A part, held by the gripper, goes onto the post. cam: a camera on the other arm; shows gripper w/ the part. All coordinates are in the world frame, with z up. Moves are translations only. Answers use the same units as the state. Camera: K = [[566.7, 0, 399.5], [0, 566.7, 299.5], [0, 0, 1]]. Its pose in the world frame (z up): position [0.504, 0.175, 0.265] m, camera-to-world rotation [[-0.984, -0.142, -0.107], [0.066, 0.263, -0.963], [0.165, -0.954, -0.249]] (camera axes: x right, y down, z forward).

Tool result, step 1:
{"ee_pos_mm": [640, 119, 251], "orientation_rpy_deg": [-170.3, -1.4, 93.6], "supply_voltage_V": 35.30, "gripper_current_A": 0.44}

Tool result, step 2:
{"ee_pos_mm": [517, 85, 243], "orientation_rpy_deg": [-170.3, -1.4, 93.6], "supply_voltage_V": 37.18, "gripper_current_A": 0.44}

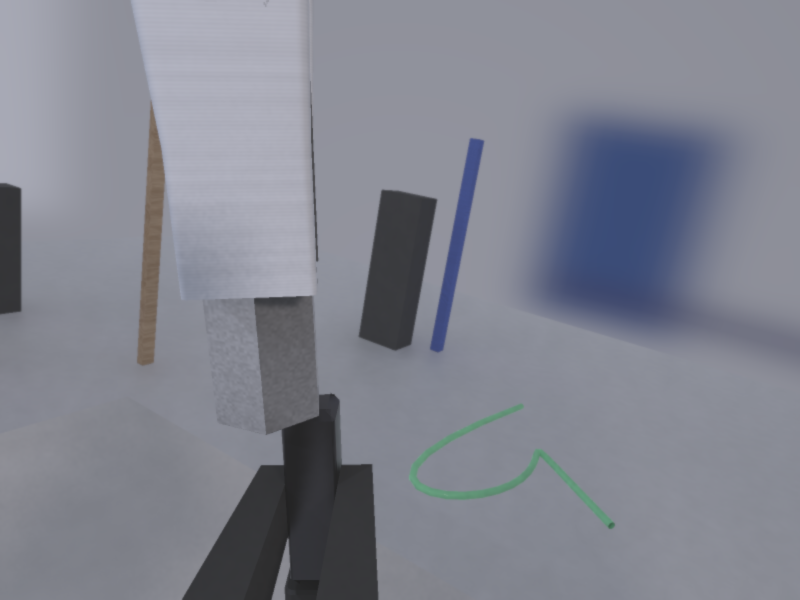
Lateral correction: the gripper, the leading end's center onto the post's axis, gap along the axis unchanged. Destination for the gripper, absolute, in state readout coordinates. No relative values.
[511, 82, 244]
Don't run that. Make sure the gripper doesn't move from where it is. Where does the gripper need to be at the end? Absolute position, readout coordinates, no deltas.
[517, 85, 243]
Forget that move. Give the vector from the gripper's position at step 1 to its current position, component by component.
[-123, -34, -8]
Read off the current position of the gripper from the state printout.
[517, 85, 243]
